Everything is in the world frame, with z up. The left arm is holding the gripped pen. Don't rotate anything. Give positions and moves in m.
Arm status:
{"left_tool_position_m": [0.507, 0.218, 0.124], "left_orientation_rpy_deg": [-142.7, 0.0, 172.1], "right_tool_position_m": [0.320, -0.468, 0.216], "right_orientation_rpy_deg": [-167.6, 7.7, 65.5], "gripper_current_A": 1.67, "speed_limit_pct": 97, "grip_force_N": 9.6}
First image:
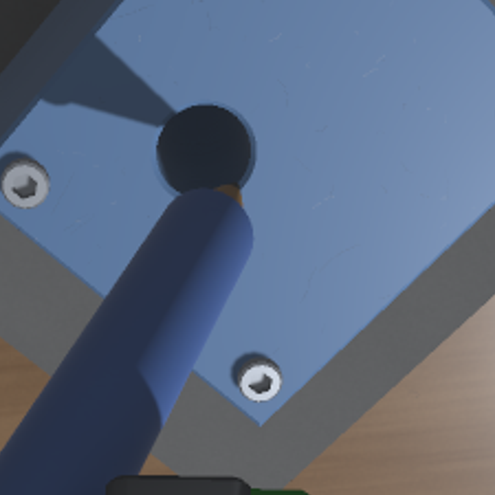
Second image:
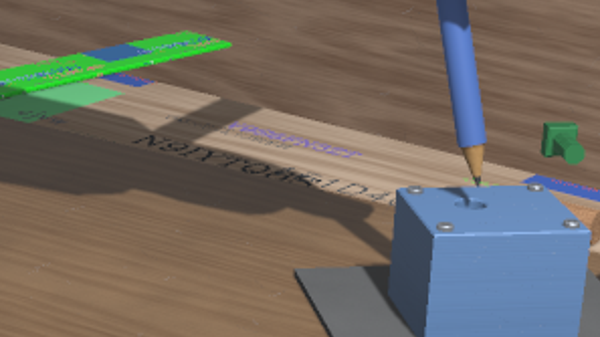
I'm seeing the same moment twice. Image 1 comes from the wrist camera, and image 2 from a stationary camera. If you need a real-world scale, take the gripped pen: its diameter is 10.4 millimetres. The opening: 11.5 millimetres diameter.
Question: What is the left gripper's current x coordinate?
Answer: 0.507 m

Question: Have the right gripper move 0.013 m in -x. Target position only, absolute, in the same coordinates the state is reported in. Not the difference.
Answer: [0.307, -0.468, 0.216]
